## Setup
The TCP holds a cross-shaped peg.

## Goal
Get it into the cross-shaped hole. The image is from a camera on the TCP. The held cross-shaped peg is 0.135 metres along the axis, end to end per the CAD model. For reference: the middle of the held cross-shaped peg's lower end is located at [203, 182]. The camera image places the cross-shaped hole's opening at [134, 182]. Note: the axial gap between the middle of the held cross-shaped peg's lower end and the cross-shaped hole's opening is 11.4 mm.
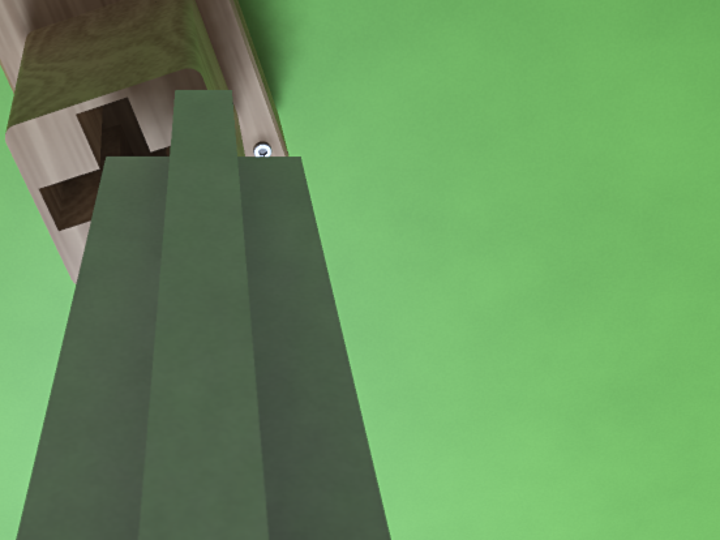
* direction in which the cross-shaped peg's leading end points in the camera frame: [0.00, -0.26, 0.97]
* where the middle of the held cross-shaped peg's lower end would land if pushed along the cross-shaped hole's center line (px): [200, 152]

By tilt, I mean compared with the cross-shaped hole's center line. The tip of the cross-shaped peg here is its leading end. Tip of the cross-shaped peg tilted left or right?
Right

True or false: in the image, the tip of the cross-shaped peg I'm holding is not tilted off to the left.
True

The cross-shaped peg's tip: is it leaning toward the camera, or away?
away

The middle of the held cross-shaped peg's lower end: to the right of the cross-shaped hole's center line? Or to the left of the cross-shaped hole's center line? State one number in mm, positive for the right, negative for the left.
13.1

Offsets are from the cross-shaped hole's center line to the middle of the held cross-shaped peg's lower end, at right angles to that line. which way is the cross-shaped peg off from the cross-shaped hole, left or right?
right

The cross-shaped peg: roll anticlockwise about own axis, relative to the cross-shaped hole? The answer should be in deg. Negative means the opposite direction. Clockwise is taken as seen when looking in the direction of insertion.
-19.0

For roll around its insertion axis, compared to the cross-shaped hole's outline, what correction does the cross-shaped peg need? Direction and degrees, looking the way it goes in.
Counterclockwise 19.0°

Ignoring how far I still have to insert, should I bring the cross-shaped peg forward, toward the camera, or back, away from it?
I should bring it back.

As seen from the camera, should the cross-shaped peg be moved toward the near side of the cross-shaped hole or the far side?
far
